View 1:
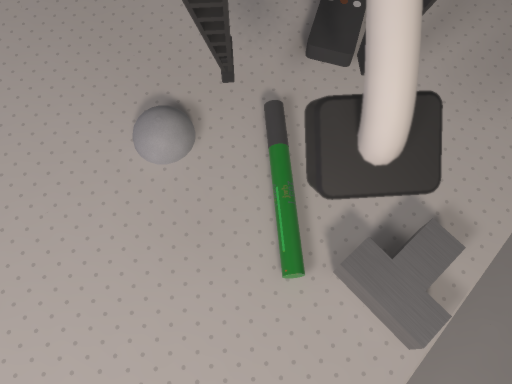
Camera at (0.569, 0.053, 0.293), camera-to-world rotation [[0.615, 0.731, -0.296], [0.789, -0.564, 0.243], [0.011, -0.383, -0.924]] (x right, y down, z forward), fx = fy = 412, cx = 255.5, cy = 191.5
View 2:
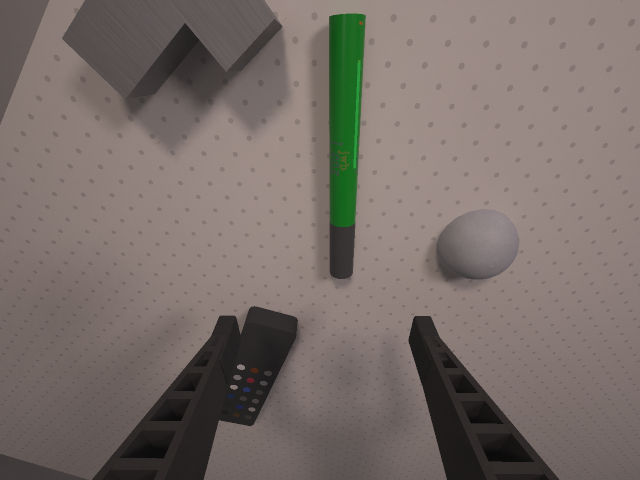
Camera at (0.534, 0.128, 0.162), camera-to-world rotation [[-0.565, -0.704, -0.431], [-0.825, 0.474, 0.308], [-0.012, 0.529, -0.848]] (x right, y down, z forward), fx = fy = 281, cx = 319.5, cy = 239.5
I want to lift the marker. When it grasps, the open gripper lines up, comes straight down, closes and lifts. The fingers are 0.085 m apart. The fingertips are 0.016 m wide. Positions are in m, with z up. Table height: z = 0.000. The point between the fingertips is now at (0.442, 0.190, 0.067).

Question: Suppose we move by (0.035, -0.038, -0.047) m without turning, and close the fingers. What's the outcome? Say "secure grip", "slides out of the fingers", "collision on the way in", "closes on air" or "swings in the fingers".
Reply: closes on air

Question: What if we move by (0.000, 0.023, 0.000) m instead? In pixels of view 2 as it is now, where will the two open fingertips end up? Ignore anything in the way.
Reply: (207, 344) and (370, 345)

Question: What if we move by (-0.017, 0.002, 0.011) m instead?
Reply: (254, 367) and (427, 368)

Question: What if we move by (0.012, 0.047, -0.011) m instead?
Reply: (168, 332) and (318, 333)

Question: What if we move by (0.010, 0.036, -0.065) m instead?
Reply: (216, 267) and (334, 267)

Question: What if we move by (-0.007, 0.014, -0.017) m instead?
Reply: (237, 320) and (385, 320)

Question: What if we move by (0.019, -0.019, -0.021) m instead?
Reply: (251, 260) and (417, 260)

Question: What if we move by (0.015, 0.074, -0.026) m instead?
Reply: (148, 325) and (281, 325)
